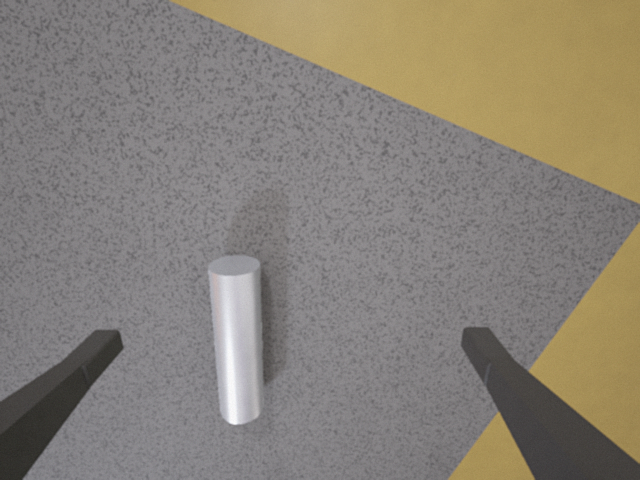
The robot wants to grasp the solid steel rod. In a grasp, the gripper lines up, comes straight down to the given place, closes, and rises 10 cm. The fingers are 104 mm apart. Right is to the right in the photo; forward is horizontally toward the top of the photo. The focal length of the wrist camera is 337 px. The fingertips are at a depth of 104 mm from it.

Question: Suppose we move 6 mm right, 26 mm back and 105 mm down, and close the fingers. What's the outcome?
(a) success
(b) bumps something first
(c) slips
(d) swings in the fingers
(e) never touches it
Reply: b
